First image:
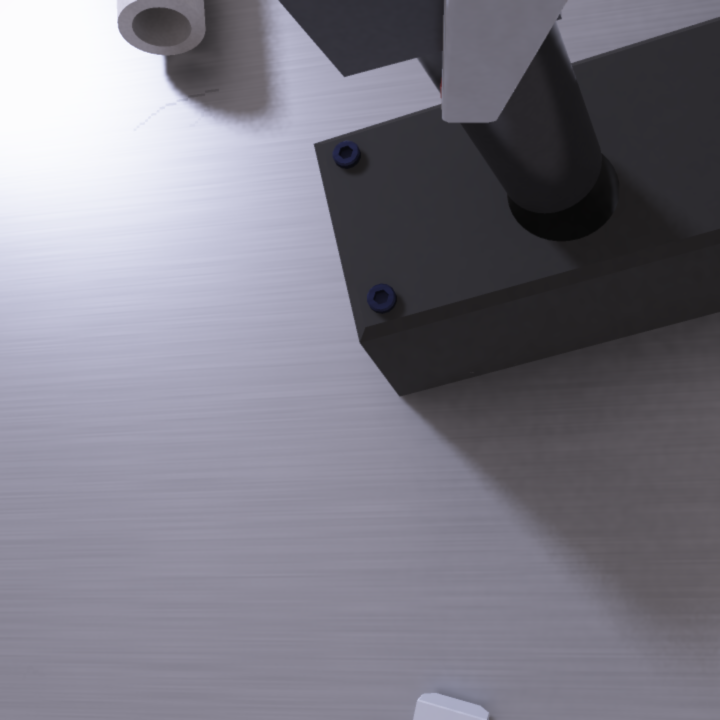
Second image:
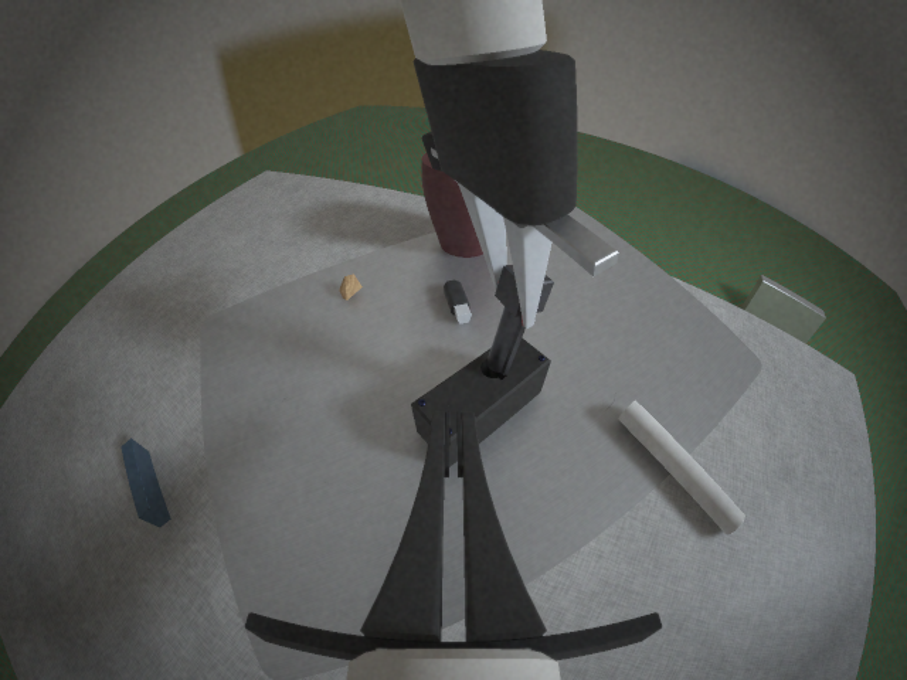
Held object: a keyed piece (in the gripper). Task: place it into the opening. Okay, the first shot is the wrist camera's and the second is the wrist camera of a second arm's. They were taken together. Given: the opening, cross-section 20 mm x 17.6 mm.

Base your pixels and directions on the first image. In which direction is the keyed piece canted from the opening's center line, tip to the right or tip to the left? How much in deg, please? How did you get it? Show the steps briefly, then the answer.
Tip at (551, 167)
20 mm back along its center line: (520, 106)
If it were straight, that would be at (555, 94)
The difference has a component of 33.8 px to the left
At about 7.71 px/mm, that's 33.8 / 7.71 = 4.4 mm
Its back end leans asin(4.4 / 20) = 13° that way, so its tip points to the right
So: right, 13°
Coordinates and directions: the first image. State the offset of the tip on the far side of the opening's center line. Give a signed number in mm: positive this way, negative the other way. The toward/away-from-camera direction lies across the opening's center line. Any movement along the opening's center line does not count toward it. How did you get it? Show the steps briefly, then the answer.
The first image: tip at (551, 167), opening at (562, 190)
The second image: tip at (497, 364), opening at (493, 368)
Let g be the gap along the axis, d the offset away from the first image's camera, and s the offset to the right in the first image
s ≈ -2.0 mm
In the first image it looks 3.5 mm out along the axis: 0.44 g + 0.9 d + 0.02 s = 3.5
In the second image it looks 2.7 mm out along the axis: 0.59 g - 0.69 d - 0.4 s = 2.7
Solving: g = 5.0 mm, d = 1.5 mm
So: 1.5
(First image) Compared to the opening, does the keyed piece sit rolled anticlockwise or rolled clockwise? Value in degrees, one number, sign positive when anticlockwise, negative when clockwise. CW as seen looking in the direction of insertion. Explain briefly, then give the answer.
Across its tip, its midline runs from (505, 175) to (599, 157)
Matched to the opening, that would run from (507, 185) to (597, 148)
So it's rolled about 13° clockwise
So: -13
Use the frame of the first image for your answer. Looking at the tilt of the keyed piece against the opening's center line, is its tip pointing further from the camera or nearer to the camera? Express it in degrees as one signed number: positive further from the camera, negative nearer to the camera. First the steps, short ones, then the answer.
Tip at (551, 167)
20 mm back along its center line: (520, 106)
If it were straight, that would be at (555, 94)
The difference has a component of 9.5 px nearer to the camera
At about 6.75 px/mm, that's 9.5 / 6.75 = 1.4 mm
Its back end leans asin(1.4 / 20) = 4° that way, so its tip points further from the camera
So: 4
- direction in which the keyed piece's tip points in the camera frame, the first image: [0.42, 0.19, 0.89]
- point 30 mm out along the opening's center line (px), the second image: (496, 340)
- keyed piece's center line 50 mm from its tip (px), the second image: (517, 306)
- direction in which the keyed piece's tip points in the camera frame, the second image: [-0.17, 0.74, 0.65]
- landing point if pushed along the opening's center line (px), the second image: (496, 368)
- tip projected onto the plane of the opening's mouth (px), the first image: (550, 181)
